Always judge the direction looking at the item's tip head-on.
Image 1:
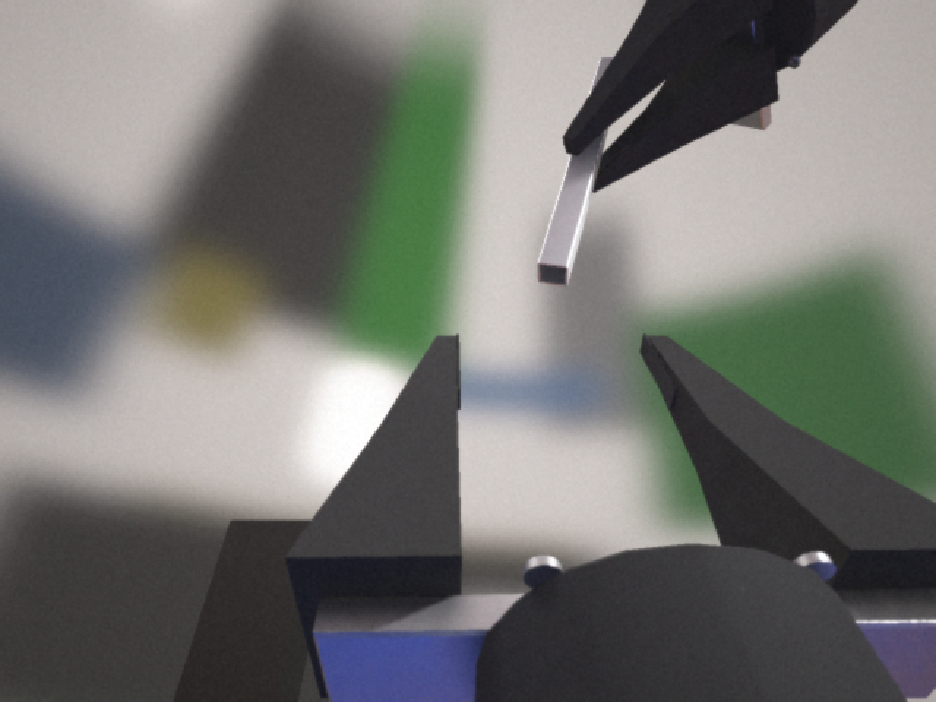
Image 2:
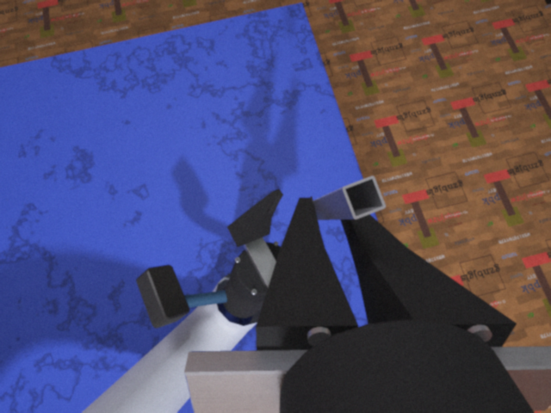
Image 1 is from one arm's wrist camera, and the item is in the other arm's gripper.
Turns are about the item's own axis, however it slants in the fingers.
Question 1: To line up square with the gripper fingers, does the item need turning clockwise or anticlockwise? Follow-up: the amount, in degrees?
21° anticlockwise

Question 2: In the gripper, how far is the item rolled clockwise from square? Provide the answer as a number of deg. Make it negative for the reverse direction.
21
